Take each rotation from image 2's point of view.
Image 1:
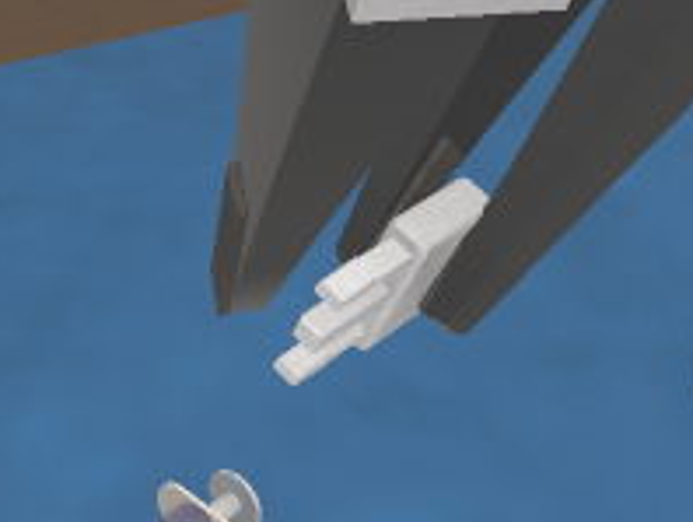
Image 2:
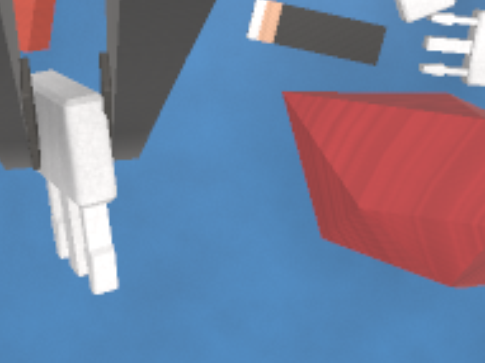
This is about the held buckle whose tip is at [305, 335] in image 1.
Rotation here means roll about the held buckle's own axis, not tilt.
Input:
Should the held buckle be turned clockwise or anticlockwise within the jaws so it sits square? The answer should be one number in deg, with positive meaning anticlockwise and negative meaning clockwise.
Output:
-18
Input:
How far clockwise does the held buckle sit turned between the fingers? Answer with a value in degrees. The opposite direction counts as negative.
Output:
-18
